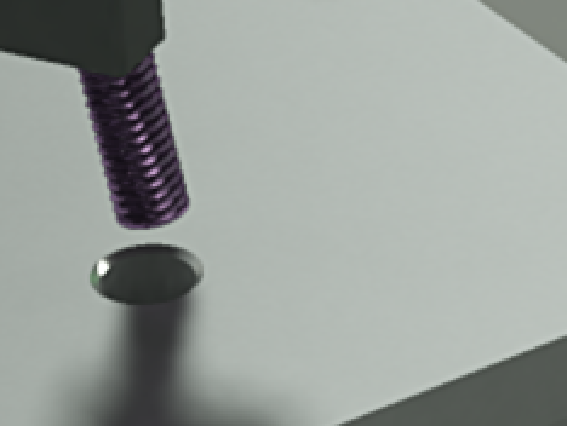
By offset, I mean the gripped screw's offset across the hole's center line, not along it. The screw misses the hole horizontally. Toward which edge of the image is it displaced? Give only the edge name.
right

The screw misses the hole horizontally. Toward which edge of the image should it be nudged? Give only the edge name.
left

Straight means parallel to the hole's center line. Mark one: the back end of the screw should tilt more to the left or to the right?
right

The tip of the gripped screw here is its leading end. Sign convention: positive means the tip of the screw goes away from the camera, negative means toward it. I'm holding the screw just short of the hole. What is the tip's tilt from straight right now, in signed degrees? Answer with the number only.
-6

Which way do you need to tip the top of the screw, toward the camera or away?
toward

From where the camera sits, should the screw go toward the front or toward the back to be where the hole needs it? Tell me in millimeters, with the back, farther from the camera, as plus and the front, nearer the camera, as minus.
-3.2 mm

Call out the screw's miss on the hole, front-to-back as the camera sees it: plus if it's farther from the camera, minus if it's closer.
+3.2 mm
